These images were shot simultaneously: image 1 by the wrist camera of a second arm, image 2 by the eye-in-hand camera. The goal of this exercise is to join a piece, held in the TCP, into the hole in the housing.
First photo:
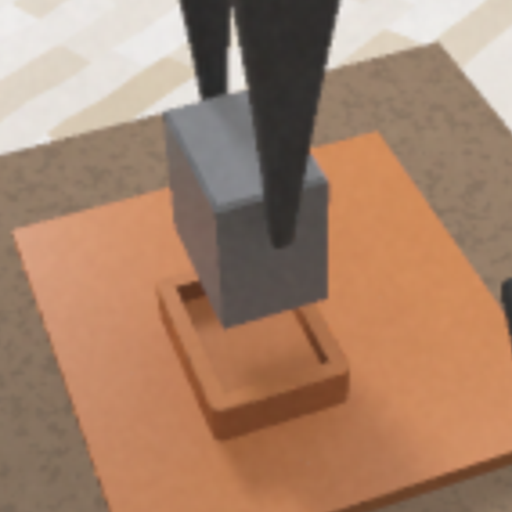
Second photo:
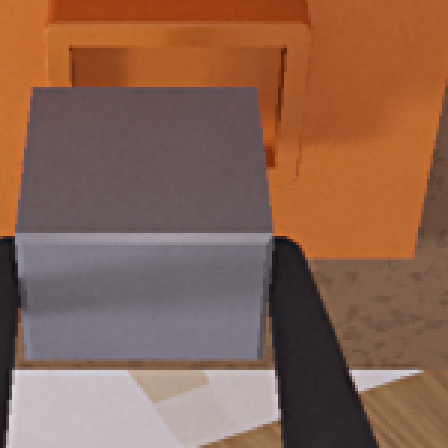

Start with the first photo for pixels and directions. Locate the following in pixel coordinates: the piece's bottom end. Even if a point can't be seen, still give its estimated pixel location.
(248, 265)
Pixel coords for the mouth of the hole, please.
(249, 323)
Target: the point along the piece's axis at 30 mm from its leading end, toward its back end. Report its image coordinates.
(243, 160)
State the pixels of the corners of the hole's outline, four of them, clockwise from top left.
(175, 286), (273, 258), (329, 361), (224, 393)
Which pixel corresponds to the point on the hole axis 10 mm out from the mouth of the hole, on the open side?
(248, 292)
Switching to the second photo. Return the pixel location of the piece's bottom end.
(144, 146)
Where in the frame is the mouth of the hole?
(176, 110)
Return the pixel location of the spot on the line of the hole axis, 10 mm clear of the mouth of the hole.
(177, 147)
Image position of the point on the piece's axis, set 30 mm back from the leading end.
(144, 279)
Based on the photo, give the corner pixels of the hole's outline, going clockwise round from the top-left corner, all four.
(69, 46), (286, 46), (275, 169), (74, 169)
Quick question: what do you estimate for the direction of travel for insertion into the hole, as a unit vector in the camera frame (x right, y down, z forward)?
[0.00, -0.67, 0.74]
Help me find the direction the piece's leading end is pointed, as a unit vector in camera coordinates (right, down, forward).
[0.00, -0.67, 0.74]
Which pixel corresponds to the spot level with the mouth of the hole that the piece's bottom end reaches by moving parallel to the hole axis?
(144, 99)
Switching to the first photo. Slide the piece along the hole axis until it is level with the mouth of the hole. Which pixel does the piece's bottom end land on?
(250, 304)
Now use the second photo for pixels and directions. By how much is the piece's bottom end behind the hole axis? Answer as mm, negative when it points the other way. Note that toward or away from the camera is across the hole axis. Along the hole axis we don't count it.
-2.2
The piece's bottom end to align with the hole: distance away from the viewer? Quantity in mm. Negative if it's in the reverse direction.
2.2
